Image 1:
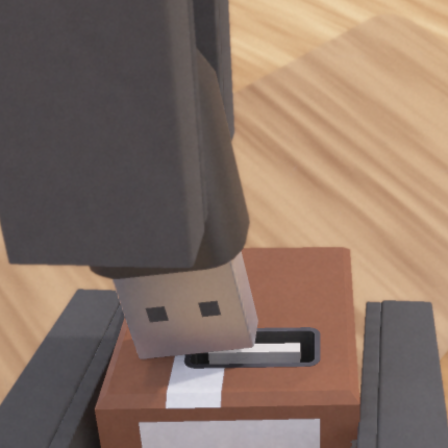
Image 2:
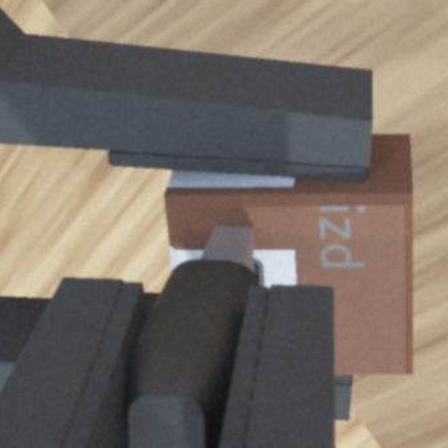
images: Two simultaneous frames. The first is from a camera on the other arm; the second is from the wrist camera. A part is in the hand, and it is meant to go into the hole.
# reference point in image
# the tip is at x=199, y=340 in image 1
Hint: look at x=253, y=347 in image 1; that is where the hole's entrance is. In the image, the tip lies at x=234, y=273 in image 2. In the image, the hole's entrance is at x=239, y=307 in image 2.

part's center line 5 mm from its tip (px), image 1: x=188, y=302
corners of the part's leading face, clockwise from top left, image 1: x=148, y=332, x=258, y=320, x=254, y=349, x=138, y=361
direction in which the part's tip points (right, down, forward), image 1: [0.13, 0.85, 0.51]
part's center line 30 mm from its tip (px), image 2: x=177, y=419
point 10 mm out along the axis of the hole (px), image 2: x=228, y=361
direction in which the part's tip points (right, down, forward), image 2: [0.08, -0.30, 0.95]
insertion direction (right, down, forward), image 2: [0.04, -0.43, 0.90]
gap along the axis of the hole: 1.1 mm
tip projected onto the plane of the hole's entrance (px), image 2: x=235, y=268
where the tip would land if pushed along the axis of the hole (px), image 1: x=200, y=348
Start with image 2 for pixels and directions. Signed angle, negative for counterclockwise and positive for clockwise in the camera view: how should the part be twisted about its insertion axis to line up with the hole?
-2.6°
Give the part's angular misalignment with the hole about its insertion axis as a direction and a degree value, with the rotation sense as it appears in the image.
clockwise 2.6 deg
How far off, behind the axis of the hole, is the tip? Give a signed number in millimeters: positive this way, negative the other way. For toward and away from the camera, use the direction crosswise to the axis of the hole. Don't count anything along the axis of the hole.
-5.4
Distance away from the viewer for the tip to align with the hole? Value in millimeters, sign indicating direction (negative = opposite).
5.4
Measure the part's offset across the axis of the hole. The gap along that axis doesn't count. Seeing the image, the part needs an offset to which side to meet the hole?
The right
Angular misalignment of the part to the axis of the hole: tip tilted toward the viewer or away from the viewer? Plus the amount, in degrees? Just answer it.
away, 7.7°
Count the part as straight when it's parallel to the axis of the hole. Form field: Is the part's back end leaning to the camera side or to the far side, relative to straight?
The back end leans 7.7° to the camera side.
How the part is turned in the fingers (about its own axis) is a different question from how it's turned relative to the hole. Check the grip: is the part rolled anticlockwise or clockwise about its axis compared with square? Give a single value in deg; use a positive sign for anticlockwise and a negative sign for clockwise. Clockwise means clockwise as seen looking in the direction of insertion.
-0.2
